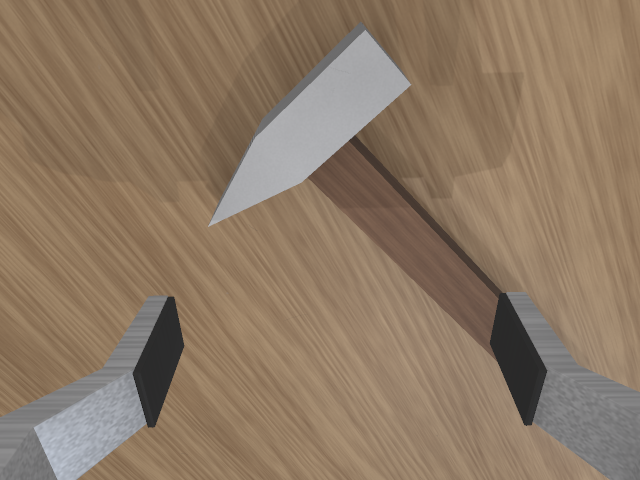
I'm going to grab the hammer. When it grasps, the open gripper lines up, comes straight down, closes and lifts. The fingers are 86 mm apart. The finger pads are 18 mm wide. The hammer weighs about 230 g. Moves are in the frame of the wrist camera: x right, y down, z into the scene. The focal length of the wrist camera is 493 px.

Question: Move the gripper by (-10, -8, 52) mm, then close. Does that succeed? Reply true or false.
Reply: false

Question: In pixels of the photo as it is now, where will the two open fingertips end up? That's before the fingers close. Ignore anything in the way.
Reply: (192, 278) and (418, 275)

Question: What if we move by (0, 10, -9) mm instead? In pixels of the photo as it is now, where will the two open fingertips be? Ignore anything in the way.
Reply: (170, 366) and (506, 363)

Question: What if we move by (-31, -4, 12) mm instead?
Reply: (86, 302) and (373, 299)

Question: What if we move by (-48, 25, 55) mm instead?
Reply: (97, 361) and (318, 359)

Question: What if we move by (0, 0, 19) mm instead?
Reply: (196, 311) and (472, 308)

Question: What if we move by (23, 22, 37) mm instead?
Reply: (275, 366) and (522, 364)
